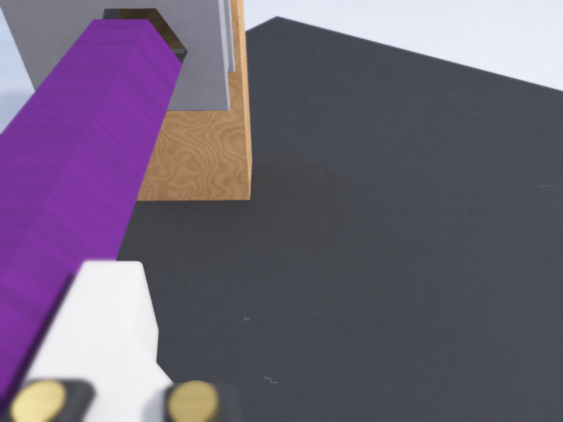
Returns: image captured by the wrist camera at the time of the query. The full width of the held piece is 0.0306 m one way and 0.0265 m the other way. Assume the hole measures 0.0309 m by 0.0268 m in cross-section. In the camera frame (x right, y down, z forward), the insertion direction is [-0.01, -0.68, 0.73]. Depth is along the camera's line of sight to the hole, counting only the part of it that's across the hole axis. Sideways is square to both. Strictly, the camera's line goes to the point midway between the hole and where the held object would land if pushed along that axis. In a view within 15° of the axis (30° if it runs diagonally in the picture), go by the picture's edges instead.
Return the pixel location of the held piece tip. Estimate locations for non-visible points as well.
[131, 63]

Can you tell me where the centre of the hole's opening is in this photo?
[139, 51]

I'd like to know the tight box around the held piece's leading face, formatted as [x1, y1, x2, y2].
[85, 21, 177, 100]

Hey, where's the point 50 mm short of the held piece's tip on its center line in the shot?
[78, 163]

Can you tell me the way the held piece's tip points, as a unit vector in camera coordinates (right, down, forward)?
[-0.01, -0.68, 0.73]

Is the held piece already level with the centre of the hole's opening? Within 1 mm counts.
No

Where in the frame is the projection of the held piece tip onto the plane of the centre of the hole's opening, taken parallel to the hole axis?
[139, 49]

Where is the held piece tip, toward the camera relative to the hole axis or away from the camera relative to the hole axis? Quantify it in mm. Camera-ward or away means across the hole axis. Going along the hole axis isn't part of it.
Toward, 1 mm

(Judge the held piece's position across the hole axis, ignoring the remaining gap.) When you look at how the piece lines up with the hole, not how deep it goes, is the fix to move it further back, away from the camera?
Yes

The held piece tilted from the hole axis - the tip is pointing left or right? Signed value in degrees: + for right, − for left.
0

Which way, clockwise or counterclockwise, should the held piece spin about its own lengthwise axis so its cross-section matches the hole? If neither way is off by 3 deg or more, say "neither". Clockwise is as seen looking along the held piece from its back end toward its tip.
neither
